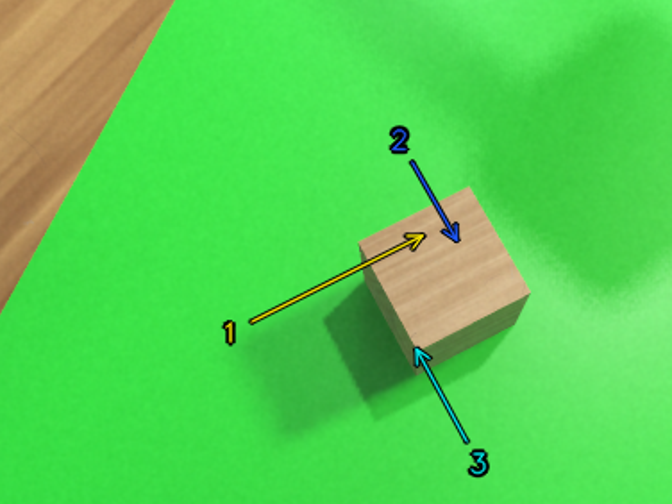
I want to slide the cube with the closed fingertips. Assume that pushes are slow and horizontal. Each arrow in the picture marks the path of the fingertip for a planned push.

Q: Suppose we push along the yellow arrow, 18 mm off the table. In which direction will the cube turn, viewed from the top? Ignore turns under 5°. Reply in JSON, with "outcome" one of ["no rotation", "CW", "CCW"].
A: {"outcome": "CW"}
